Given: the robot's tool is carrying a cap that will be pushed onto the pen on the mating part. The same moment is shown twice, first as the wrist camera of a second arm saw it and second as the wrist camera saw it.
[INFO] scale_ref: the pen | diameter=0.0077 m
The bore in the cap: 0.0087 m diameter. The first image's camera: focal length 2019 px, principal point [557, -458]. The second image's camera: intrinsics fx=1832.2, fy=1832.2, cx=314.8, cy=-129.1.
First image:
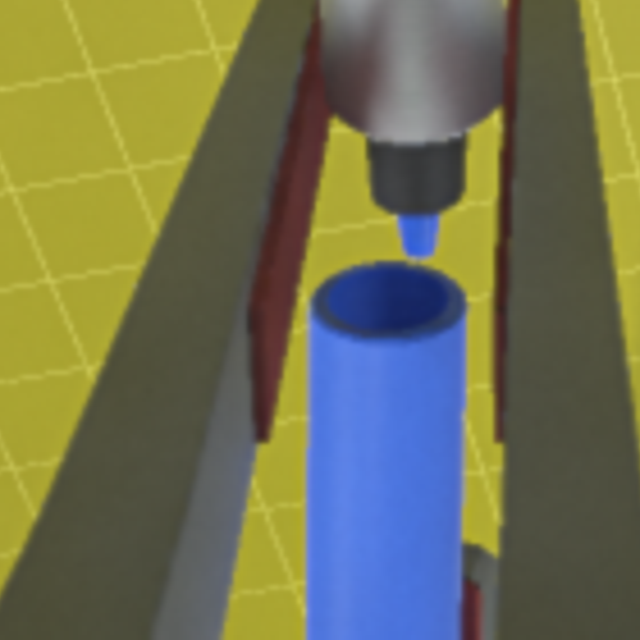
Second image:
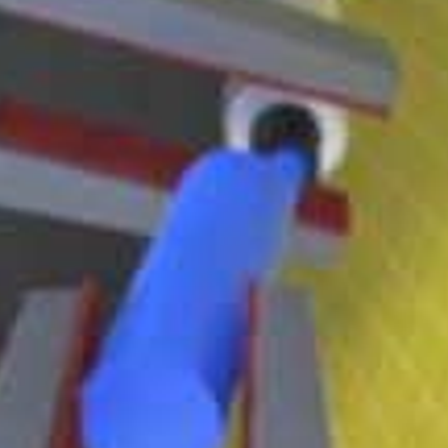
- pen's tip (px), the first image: [419, 248]
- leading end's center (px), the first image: [388, 298]
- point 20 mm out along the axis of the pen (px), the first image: [424, 471]
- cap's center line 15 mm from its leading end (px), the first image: [385, 490]
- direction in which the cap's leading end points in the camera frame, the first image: [0.03, -0.99, -0.15]
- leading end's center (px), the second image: [237, 201]
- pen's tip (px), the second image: [286, 191]
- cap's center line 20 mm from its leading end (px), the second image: [197, 301]
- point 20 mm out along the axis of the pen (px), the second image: [287, 293]
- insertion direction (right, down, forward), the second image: [-0.02, -0.28, 0.96]
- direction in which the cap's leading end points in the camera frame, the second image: [0.13, -0.26, 0.96]
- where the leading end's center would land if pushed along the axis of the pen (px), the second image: [238, 197]
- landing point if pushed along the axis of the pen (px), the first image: [388, 287]

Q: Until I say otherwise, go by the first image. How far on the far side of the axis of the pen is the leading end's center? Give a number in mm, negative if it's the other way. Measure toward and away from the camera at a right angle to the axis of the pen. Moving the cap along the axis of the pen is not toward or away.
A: -4.1

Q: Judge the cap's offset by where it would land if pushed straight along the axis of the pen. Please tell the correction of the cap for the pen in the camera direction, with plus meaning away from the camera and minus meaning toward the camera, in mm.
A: +4.1 mm

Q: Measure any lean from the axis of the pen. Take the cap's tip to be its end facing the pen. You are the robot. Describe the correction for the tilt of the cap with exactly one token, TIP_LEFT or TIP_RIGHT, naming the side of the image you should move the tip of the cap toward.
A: TIP_LEFT

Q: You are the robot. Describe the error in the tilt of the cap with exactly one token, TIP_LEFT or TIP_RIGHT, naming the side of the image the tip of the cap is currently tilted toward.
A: TIP_RIGHT

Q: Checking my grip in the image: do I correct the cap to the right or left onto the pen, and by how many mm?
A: Right, 2.3 mm

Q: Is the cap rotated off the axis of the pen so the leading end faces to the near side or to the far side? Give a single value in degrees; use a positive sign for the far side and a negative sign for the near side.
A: 8

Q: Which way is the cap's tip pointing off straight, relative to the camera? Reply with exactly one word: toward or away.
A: away
